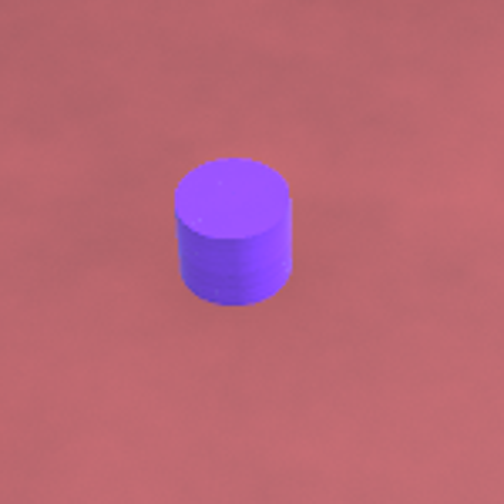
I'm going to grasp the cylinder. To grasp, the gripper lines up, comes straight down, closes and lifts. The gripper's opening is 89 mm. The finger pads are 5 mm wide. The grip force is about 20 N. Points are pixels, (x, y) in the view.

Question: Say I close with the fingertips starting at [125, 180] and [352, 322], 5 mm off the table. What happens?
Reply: It's held firmly, and lifts cleanly.
